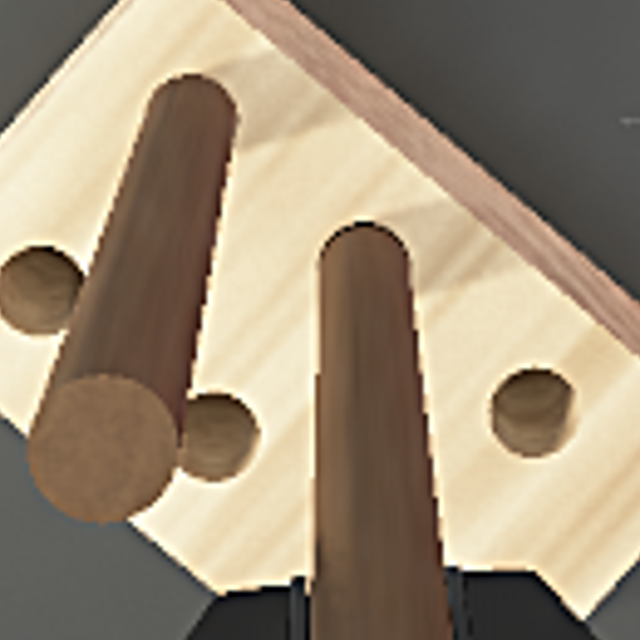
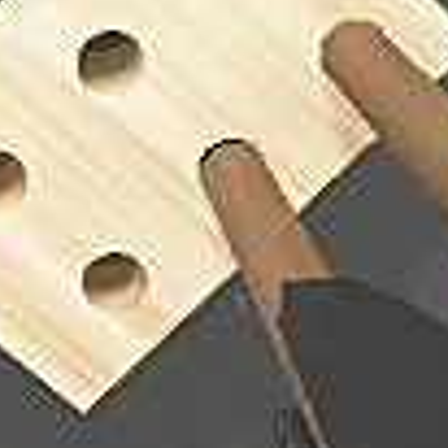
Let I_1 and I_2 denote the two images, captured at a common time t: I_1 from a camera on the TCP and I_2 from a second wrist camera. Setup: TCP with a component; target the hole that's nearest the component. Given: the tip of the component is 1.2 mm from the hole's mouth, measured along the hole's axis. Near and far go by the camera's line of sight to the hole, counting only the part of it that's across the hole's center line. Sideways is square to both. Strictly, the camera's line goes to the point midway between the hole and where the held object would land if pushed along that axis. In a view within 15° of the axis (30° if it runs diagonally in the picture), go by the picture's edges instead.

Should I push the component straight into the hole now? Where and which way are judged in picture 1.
Yes. It's lined up and straight, so slide it straight in.
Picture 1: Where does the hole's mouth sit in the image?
(364, 267)
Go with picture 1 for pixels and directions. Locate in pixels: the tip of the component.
(364, 271)
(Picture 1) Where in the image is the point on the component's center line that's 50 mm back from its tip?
(380, 605)
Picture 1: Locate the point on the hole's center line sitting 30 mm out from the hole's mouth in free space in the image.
(374, 430)
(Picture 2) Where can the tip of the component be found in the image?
(234, 174)
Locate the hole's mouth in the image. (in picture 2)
(231, 170)
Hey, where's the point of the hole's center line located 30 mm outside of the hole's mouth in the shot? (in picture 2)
(285, 278)
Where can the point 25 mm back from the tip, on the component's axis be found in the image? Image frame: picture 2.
(278, 260)
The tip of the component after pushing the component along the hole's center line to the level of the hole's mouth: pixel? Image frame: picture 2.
(232, 170)
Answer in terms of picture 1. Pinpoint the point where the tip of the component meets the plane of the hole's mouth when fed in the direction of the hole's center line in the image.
(364, 266)
